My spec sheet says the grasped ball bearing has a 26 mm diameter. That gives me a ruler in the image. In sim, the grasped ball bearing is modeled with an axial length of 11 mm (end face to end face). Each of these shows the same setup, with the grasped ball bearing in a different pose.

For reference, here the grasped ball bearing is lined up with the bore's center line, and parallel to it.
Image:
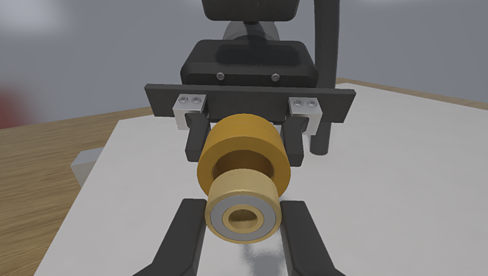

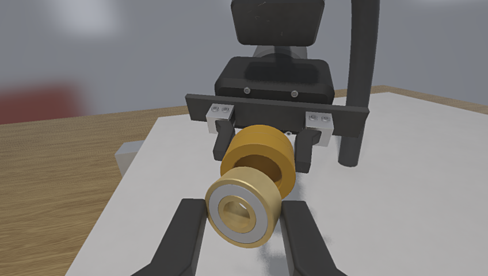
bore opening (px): (256, 176)
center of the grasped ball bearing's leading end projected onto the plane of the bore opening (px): (256, 157)
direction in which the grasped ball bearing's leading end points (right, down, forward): [0.42, -0.23, 0.88]
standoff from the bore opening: 29 mm
